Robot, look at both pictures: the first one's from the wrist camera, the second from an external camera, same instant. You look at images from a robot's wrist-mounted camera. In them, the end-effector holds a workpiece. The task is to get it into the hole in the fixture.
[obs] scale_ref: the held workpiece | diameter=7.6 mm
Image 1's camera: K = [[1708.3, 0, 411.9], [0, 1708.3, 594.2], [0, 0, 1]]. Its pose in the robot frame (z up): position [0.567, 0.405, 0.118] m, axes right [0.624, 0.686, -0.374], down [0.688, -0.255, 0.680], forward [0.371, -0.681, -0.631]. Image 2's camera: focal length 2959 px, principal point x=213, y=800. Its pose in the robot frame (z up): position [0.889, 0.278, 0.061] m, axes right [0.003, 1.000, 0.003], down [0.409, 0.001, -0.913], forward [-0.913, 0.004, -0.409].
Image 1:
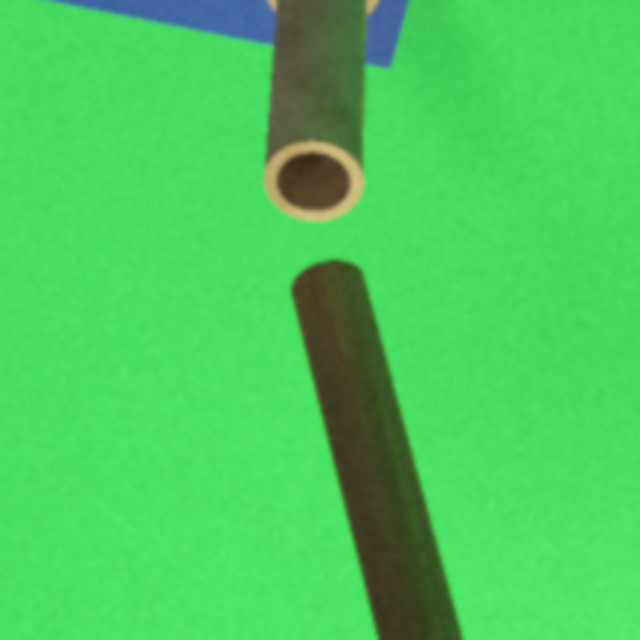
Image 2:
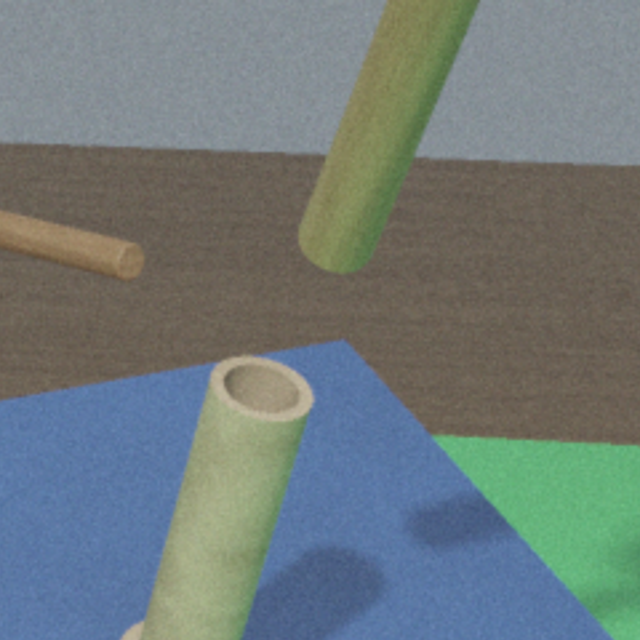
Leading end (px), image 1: x=326, y=279
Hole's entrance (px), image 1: x=313, y=182
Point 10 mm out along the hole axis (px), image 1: x=310, y=244
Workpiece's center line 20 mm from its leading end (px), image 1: x=370, y=449
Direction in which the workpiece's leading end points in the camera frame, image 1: [-0.23, -0.88, 0.41]
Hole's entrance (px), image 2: x=261, y=388
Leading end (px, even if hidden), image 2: x=334, y=244
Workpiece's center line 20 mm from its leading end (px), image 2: x=389, y=109
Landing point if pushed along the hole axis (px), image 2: x=291, y=391
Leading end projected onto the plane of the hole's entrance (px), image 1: x=330, y=163

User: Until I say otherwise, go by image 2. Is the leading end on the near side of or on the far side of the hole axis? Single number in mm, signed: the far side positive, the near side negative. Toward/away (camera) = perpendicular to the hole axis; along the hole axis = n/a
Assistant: 1

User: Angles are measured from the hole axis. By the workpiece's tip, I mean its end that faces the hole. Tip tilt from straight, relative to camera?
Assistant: 17.6° away from the camera.

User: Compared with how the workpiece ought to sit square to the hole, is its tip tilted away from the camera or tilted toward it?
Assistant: Away from the camera

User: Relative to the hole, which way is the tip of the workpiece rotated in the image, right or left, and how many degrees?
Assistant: Left, 3.7 degrees

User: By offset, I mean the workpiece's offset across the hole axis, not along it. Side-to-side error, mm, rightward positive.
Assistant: 3 mm

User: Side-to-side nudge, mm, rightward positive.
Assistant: -3 mm
